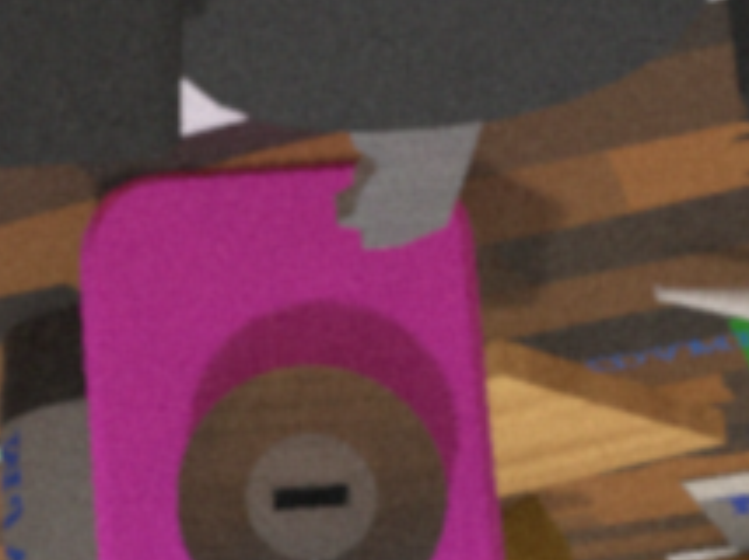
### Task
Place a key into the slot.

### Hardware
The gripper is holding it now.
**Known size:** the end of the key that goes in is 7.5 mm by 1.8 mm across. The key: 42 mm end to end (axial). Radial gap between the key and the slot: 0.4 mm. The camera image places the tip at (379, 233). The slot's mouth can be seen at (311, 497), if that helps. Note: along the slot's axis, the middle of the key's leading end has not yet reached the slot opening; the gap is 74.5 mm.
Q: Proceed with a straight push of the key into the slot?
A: Yes. It's lined up and straight, so guide it straight in.
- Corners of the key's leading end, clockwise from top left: (359, 221), (396, 218), (398, 246), (362, 249)
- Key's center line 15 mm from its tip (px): (403, 130)
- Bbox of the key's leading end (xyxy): [359, 218, 398, 249]
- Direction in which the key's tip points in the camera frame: [0.01, 0.14, 0.99]
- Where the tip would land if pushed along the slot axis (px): (310, 498)
